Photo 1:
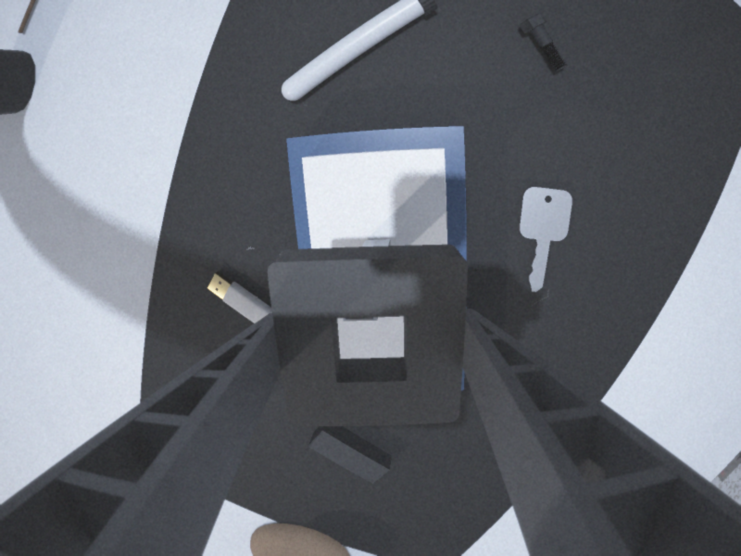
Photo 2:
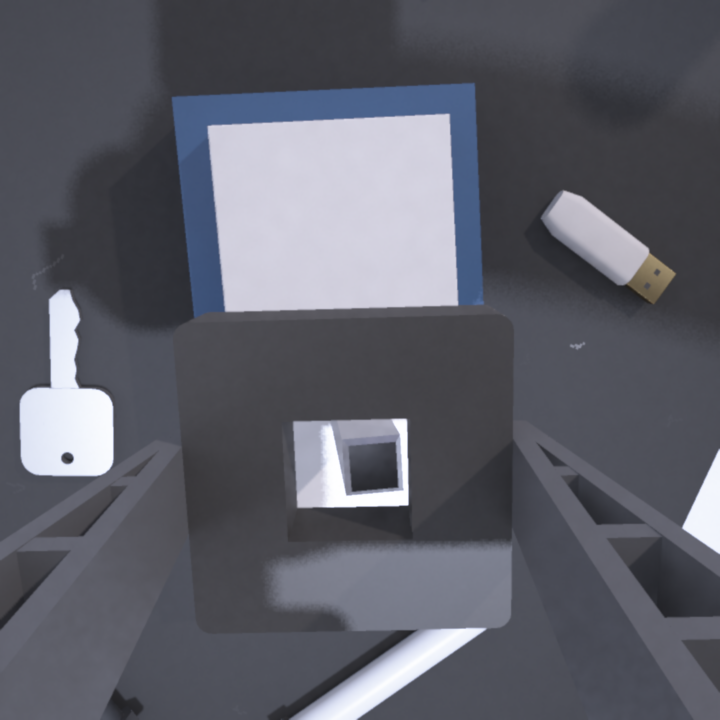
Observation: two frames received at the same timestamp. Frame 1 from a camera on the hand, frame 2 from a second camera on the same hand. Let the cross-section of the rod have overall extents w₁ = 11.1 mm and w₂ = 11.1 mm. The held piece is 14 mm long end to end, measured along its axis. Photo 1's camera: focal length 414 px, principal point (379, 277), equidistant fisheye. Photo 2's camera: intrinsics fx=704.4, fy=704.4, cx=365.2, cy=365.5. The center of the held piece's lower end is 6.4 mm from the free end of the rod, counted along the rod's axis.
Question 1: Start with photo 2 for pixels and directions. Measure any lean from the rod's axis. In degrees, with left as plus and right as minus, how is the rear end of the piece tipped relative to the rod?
+7°
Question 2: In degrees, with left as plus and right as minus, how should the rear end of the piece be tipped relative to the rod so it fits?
-7°
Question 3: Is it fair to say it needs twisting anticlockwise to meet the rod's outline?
Yes
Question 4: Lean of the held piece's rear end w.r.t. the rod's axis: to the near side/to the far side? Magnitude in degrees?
0°
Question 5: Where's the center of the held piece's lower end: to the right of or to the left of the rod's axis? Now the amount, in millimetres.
left, 3 mm
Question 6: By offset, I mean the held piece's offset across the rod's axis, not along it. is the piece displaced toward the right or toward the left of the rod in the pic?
toward the left
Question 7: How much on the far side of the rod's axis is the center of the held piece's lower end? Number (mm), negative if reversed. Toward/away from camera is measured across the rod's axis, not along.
-6
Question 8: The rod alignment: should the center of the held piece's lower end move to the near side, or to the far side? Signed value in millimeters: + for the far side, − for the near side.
6
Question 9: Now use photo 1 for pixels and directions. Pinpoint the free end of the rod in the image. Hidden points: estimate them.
(358, 306)
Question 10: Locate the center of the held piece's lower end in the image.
(370, 329)
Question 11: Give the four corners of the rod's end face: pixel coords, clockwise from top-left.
(342, 293), (371, 292), (373, 319), (345, 319)
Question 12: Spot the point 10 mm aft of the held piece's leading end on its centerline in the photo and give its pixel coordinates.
(370, 344)
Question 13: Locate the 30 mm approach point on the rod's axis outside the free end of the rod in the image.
(340, 354)
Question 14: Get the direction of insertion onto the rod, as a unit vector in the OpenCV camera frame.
[0.10, -0.34, 0.94]
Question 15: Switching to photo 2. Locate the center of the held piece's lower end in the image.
(350, 453)
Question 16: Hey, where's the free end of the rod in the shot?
(373, 466)
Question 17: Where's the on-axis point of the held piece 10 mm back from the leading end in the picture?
(348, 472)
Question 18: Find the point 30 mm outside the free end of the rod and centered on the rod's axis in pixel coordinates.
(396, 526)
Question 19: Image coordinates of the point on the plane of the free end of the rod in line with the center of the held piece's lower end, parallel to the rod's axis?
(348, 444)
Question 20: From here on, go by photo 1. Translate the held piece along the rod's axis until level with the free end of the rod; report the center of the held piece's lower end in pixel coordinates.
(373, 320)
